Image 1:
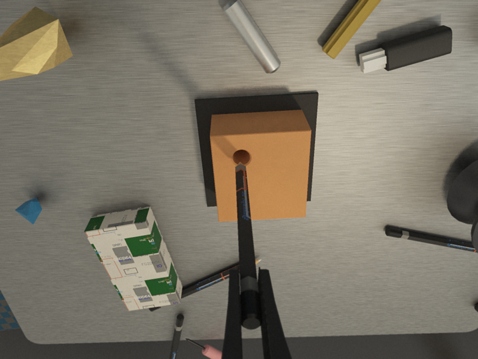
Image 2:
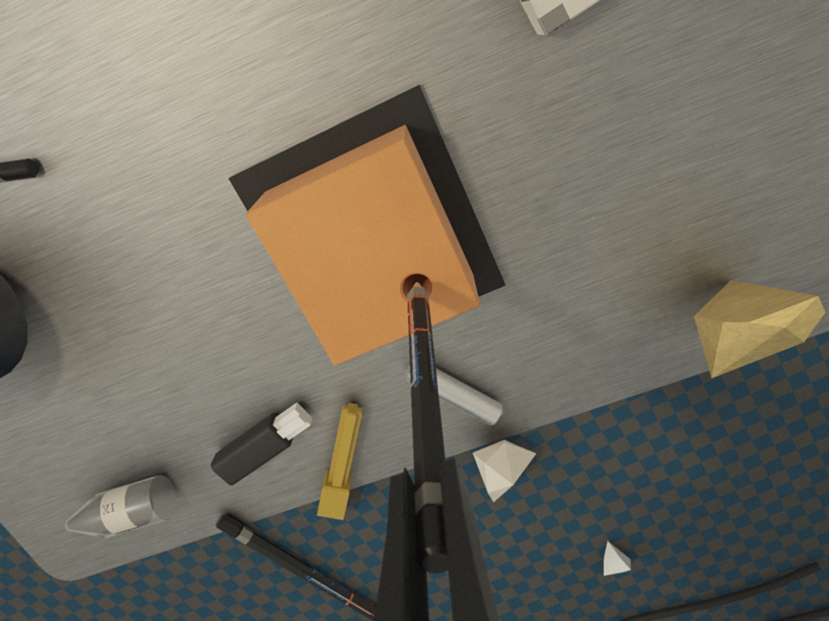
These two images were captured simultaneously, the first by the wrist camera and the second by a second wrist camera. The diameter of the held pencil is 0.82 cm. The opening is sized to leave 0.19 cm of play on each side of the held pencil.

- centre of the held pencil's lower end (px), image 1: (240, 162)
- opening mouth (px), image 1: (241, 158)
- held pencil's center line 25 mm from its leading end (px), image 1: (241, 179)
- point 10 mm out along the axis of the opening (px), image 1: (241, 165)
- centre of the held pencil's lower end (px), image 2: (416, 283)
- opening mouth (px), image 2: (417, 288)
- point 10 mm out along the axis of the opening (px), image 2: (417, 298)
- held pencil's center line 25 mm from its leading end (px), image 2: (419, 313)
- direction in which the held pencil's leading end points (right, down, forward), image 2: [-0.02, -0.48, 0.88]
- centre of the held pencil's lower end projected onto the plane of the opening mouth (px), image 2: (416, 282)
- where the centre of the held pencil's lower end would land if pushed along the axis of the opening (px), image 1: (240, 161)
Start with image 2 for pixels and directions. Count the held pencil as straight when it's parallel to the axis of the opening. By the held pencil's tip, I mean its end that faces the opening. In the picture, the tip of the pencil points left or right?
left
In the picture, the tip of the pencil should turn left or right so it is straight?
right
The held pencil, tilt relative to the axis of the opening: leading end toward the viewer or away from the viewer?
toward
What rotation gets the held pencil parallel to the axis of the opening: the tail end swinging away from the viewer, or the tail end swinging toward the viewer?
toward
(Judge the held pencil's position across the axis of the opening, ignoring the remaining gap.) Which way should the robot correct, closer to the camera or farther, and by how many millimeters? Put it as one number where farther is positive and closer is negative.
+2.8 mm
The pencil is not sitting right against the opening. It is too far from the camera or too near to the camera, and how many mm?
Too near to the camera, by 2.8 mm.
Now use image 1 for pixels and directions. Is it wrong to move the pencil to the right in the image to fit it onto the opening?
No
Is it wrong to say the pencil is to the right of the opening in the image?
Yes
